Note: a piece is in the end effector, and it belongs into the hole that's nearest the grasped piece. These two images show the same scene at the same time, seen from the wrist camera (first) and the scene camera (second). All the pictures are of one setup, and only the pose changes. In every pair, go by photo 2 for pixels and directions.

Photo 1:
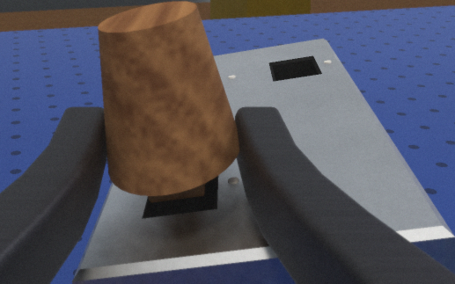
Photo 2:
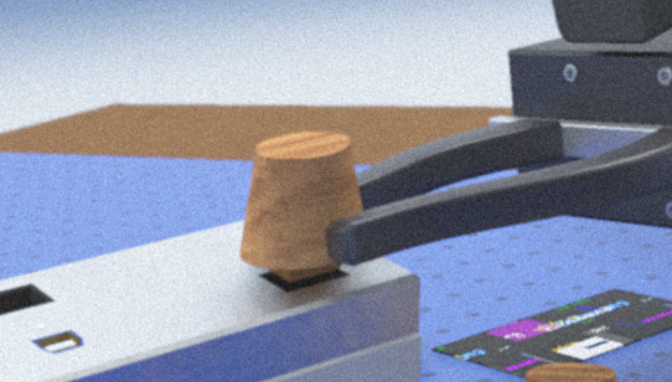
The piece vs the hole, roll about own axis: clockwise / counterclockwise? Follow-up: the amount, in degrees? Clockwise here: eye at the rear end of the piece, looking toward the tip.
0.0°

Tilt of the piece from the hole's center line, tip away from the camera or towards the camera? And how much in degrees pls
0.0°

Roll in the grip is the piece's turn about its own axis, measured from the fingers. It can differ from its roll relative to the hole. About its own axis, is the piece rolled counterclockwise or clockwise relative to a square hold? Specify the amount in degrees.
clockwise, 5.5°

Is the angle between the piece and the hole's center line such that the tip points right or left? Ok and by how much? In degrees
right, 0.1°

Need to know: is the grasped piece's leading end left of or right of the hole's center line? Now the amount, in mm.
right, 0.1 mm
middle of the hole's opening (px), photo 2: (304, 275)
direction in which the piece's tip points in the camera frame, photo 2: [-0.01, 0.91, 0.40]

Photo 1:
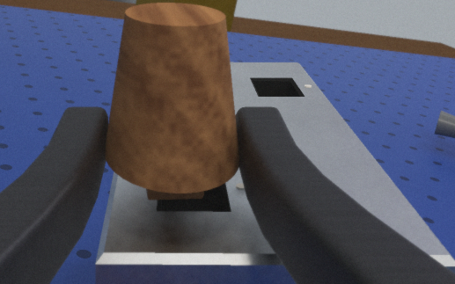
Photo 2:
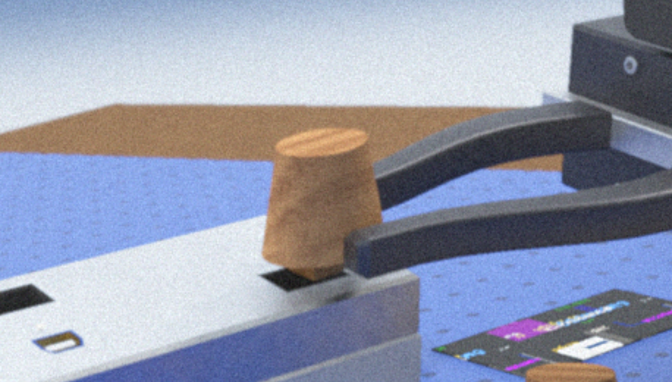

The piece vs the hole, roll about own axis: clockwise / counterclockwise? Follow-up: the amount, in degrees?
counterclockwise, 6.7°

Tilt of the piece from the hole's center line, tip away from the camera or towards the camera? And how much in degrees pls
towards, 0.4°

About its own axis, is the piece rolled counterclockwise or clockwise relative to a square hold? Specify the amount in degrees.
counterclockwise, 6.7°

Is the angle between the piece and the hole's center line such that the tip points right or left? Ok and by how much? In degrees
right, 1.2°

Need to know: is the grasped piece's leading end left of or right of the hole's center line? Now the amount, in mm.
right, 5.0 mm
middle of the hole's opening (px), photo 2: (304, 275)
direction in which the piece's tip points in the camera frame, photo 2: [0.01, 0.92, 0.40]
